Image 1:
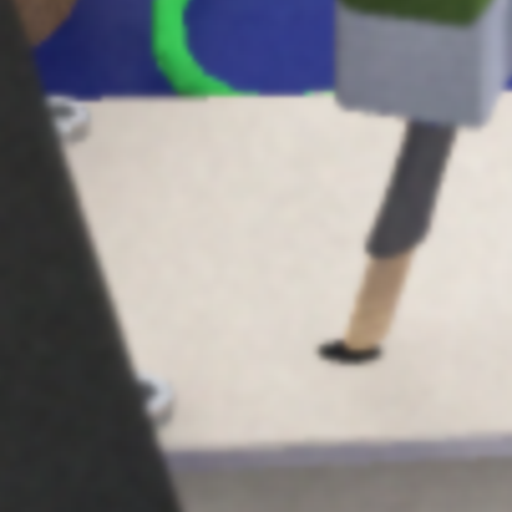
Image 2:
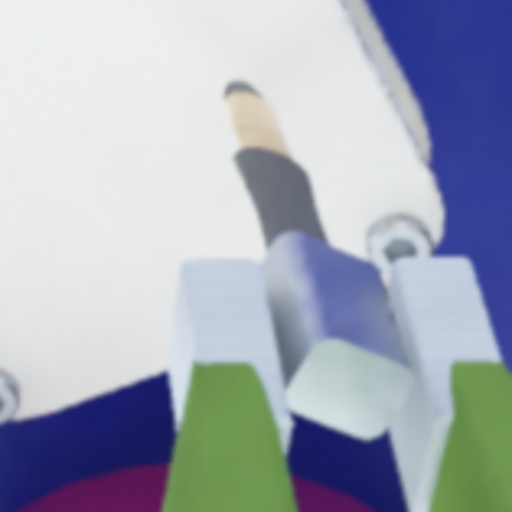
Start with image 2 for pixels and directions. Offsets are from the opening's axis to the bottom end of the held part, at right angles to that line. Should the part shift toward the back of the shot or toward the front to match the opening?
Toward the back
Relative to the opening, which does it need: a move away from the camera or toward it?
away
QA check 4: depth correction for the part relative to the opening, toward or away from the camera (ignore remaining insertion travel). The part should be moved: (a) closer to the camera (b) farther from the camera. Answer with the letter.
b
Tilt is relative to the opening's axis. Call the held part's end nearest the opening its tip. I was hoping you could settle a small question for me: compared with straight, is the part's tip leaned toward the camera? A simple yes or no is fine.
No
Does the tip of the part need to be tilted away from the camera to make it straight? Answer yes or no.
no
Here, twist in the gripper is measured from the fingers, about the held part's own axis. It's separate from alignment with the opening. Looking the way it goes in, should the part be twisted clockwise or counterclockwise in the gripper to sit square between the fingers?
It should be twisted counterclockwise in the gripper.
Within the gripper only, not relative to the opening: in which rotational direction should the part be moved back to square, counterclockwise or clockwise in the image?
Counterclockwise
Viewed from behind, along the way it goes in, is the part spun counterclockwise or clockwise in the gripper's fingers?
clockwise
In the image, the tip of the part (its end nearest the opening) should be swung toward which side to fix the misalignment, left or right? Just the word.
right
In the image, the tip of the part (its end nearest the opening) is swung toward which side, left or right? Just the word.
left
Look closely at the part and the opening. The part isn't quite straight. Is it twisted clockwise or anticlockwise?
anticlockwise
